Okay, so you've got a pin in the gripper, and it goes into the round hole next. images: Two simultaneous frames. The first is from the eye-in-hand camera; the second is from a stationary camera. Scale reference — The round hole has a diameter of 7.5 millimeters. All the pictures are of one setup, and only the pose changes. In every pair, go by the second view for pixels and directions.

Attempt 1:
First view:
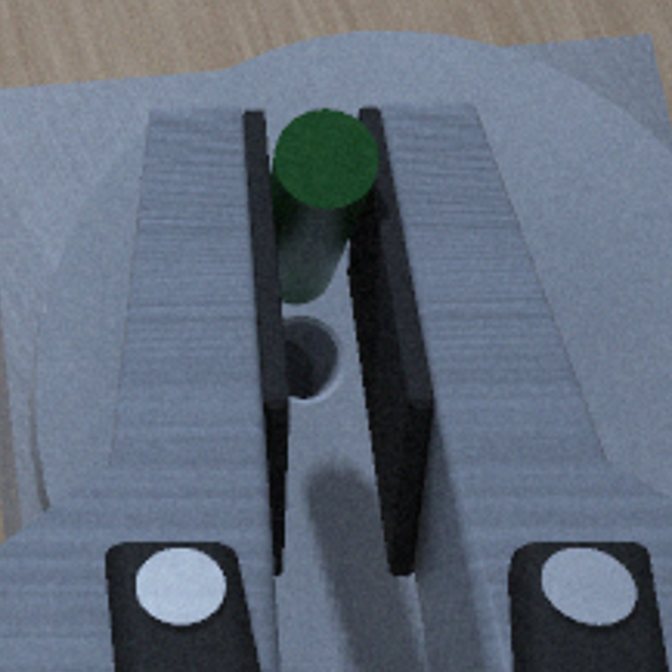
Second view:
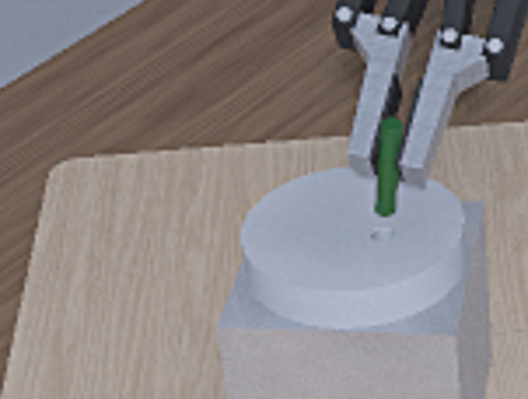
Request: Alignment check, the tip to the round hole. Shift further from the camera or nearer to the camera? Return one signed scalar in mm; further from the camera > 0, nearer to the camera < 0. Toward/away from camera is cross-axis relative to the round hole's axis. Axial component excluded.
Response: 7.3
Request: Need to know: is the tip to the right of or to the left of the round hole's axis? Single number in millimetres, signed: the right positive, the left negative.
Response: 1.4
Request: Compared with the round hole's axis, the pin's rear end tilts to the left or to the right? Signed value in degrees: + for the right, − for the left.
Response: 7.6
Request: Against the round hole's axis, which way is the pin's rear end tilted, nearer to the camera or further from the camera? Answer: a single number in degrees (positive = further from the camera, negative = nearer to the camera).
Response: -4.2
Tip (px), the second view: x=385, y=210
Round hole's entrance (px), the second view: x=383, y=234

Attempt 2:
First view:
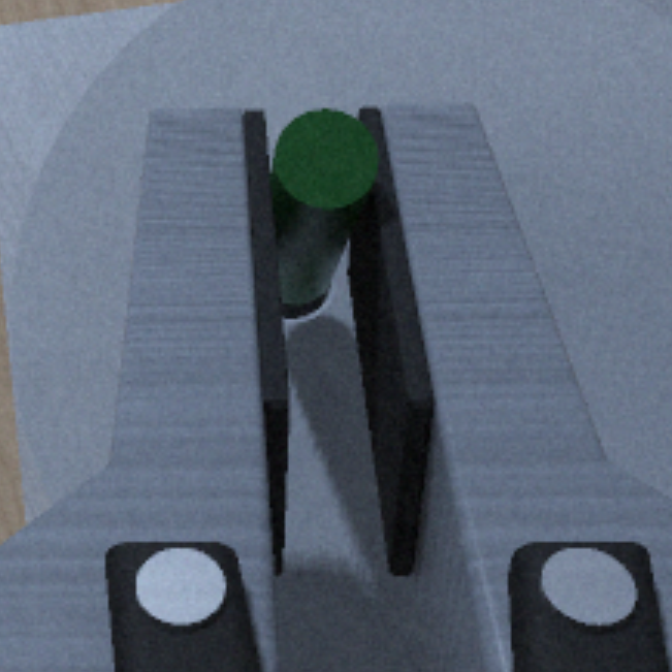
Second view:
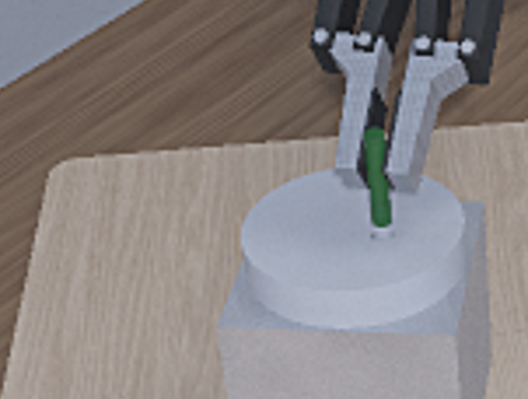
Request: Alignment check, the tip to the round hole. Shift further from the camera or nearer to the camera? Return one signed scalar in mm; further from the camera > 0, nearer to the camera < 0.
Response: 0.0
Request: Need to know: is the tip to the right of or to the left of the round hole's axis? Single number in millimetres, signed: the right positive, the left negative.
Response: 0.0
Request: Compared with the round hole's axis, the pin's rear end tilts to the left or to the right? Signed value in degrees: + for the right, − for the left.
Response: 0.0
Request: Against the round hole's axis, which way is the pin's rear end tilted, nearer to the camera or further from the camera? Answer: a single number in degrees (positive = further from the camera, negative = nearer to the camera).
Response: 0.0
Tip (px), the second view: x=382, y=221
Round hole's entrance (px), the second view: x=383, y=234
